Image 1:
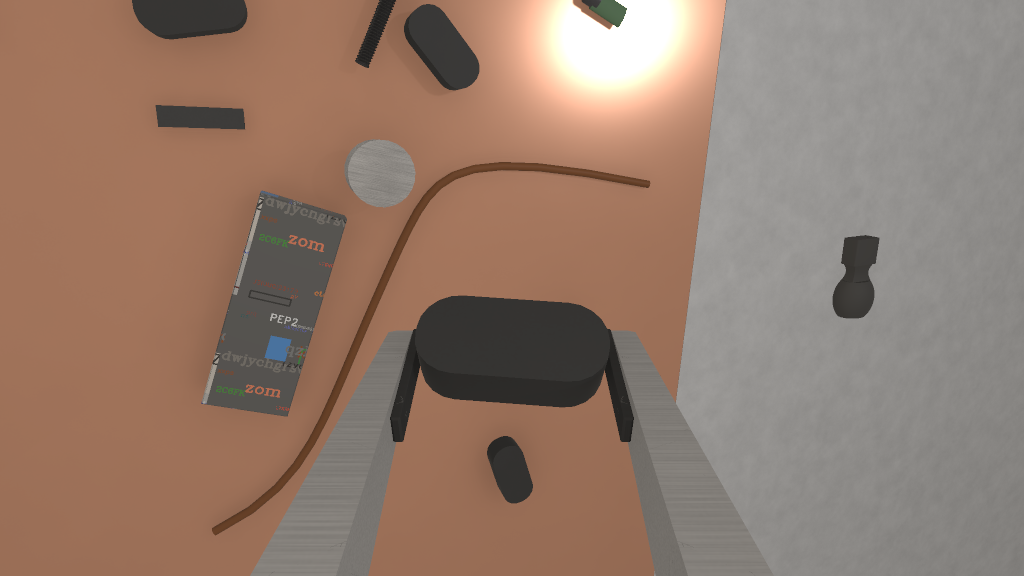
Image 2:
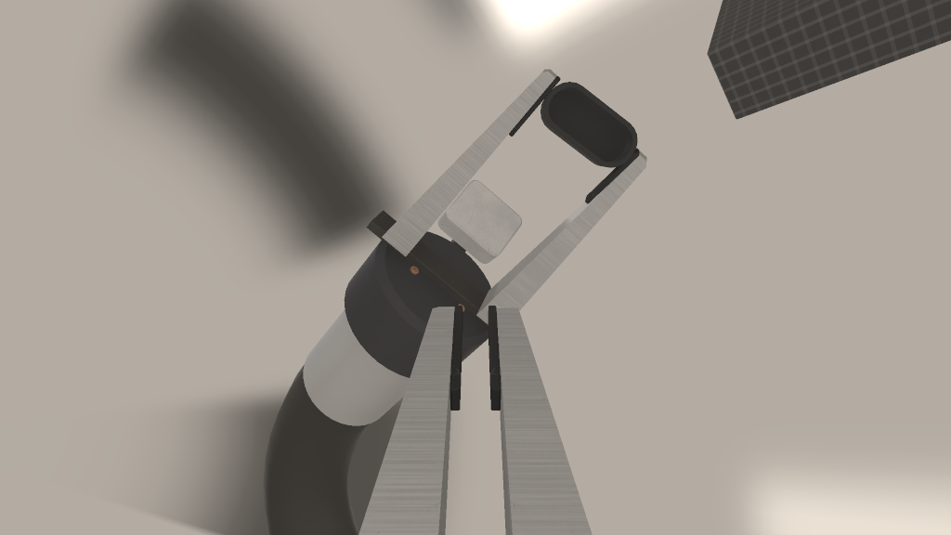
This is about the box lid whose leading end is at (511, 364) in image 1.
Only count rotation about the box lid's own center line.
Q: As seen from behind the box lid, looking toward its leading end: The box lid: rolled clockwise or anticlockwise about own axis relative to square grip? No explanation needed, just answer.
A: clockwise
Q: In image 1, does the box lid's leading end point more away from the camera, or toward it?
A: away
